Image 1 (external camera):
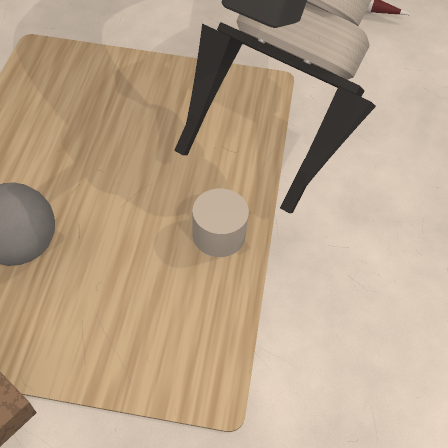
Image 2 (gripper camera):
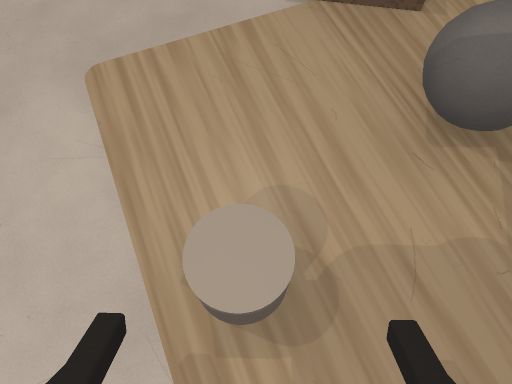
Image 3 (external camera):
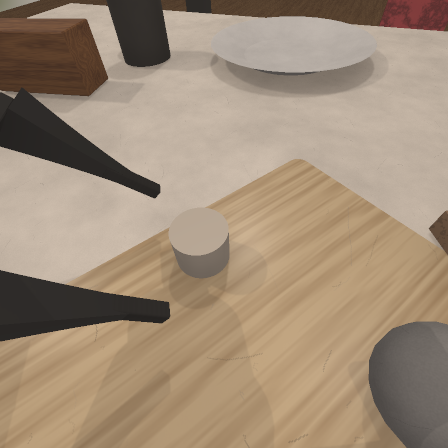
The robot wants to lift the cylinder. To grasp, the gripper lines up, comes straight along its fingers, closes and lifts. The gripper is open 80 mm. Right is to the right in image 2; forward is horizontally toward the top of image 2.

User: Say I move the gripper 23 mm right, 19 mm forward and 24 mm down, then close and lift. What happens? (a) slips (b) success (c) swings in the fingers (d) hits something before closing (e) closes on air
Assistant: d

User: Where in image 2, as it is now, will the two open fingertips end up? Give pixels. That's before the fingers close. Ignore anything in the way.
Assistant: (211, 279) and (420, 284)

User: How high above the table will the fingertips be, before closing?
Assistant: 9 mm

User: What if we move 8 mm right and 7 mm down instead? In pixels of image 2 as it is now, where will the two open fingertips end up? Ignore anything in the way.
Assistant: (159, 326) and (406, 332)

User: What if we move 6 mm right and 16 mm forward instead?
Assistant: (150, 272) and (397, 278)

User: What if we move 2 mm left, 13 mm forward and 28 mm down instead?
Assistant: (147, 298) and (354, 303)
